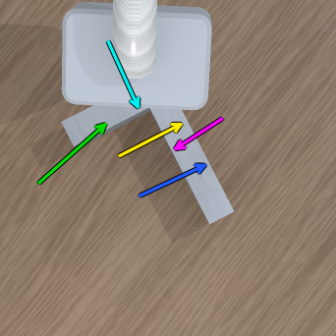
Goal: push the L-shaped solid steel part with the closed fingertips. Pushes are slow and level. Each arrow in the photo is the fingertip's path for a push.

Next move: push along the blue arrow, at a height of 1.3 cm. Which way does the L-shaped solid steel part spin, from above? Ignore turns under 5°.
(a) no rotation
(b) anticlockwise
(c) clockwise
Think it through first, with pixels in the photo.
The push goes from (140, 195) to (204, 165).
In the photo, it goes mostly right.
The center of mass is at (157, 136).
The push's line passes below the center of mass.
Pushing right, below the center of mass, turns it counterclockwise.
Answer: b
